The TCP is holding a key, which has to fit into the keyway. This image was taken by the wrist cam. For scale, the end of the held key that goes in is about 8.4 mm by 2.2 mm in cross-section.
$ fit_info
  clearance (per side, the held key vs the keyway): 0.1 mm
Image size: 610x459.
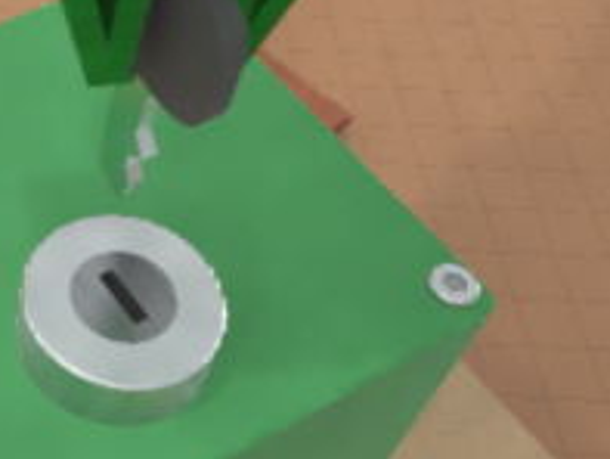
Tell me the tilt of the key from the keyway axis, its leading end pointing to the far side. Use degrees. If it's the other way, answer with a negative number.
8
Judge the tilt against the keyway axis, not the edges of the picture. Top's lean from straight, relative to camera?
8° toward the camera.
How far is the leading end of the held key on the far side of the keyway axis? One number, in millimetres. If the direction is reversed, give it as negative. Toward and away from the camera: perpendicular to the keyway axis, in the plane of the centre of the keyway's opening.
16.4
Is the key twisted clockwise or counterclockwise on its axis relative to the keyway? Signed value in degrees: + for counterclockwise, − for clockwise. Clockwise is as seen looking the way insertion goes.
-1
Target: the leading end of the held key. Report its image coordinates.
(119, 186)
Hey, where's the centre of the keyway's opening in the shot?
(123, 296)
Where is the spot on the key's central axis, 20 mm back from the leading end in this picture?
(138, 112)
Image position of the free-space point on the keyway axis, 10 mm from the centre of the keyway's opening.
(134, 255)
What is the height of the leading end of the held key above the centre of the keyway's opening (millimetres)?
1.9
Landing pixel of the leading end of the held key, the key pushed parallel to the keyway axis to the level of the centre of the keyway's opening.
(117, 194)
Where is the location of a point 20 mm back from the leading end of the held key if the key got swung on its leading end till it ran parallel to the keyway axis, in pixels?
(141, 95)
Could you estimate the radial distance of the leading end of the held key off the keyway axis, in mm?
16.9
